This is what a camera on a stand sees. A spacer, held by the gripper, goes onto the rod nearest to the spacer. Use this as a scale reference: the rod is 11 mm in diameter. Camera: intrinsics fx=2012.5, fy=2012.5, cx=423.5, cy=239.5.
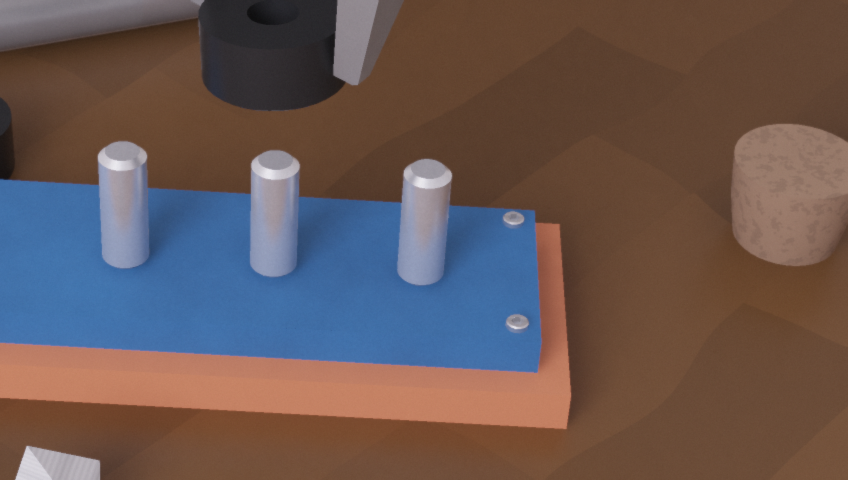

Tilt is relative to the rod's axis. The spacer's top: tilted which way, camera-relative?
Away from the camera.
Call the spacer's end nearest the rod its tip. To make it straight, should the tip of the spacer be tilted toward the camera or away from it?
The tip should be tilted 2° away from the camera.
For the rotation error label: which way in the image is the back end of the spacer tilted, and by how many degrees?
Left, 3°
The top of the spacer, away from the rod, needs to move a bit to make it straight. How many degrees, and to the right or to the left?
3° to the right
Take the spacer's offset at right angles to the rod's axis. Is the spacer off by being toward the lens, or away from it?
Away from the lens, 2.5 mm.
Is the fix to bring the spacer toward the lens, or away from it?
Toward the lens, 2.5 mm.
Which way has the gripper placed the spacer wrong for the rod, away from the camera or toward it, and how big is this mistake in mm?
Away from the camera, 2.5 mm.
